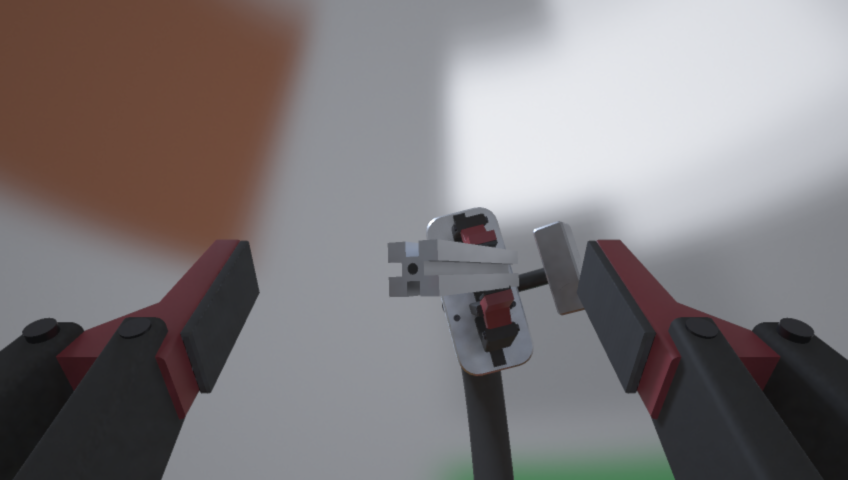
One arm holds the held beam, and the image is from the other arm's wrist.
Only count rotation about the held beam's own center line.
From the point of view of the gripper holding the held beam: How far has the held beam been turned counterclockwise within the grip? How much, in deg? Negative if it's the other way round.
14.5
